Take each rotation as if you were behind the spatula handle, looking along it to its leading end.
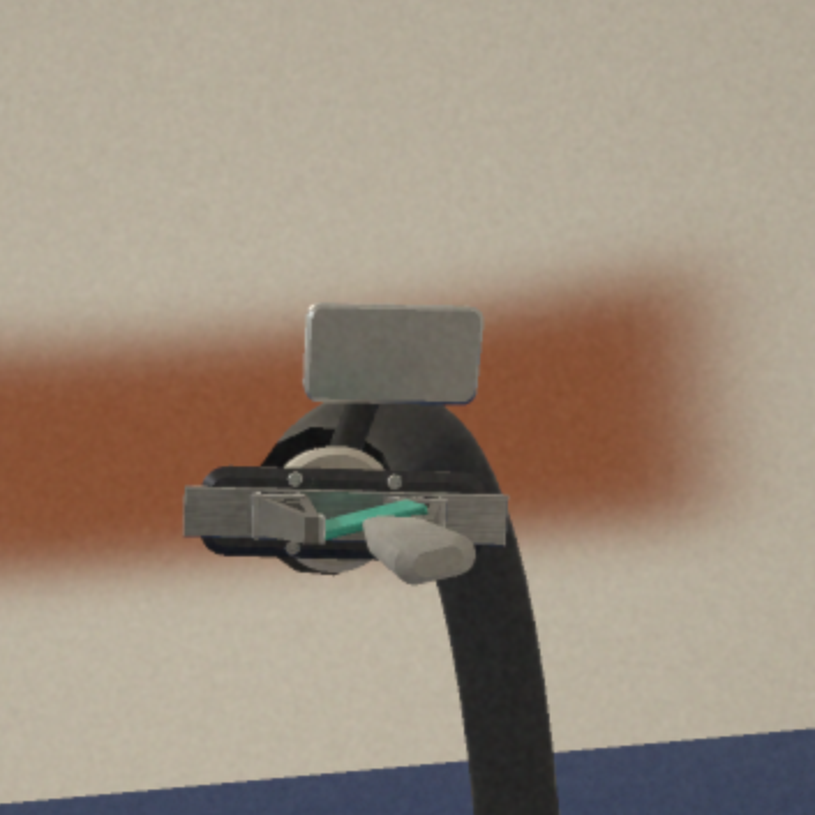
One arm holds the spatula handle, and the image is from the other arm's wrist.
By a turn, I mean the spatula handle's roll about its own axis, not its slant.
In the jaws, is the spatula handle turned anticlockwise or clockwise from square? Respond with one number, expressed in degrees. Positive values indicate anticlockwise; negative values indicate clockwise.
-16
